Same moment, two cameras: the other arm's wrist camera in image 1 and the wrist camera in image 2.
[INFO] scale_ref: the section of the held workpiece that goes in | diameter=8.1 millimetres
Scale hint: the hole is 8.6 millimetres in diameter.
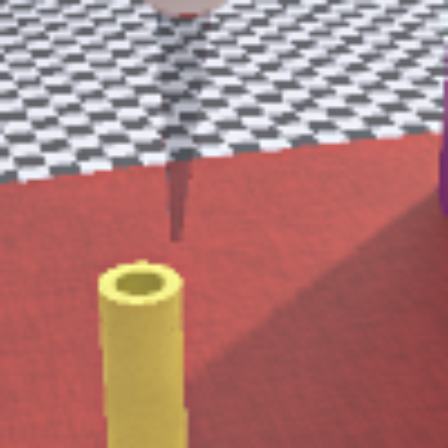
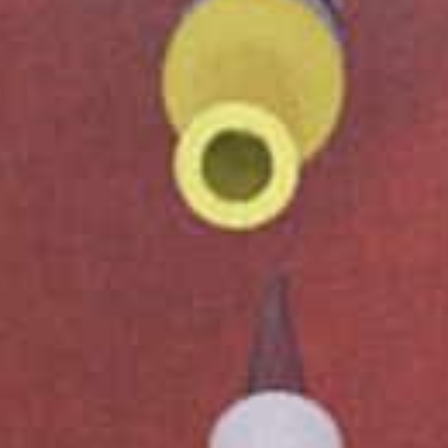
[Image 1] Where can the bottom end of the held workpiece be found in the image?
[176, 238]
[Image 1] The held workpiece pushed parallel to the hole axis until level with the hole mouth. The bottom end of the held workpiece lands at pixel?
[177, 307]
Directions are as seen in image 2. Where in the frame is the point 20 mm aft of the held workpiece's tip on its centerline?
[275, 352]
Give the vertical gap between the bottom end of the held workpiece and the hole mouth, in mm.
13 mm
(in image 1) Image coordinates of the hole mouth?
[139, 282]
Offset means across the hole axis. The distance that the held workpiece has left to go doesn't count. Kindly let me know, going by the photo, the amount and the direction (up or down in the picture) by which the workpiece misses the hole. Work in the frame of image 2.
Down, 9 mm
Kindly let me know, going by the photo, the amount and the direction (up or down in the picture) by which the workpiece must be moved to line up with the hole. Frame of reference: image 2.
Up, 9 mm
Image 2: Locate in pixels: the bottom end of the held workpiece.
[275, 276]
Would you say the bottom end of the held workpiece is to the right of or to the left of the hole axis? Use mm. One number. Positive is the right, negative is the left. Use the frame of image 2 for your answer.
5
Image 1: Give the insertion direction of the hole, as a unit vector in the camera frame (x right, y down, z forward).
[-0.01, 0.84, 0.54]
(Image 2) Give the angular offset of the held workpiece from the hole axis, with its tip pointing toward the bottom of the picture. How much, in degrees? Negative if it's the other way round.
-8
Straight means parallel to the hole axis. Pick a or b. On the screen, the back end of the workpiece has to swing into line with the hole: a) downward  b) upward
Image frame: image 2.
b
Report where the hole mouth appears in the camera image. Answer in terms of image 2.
[236, 165]
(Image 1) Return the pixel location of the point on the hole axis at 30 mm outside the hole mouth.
[133, 115]
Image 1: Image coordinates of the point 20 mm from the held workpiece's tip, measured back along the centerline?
[179, 129]
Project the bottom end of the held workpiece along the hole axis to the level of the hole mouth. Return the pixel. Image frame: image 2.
[278, 249]
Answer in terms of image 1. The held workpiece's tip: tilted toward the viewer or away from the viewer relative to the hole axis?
away
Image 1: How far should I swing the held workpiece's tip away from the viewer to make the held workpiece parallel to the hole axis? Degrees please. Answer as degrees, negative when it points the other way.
-8
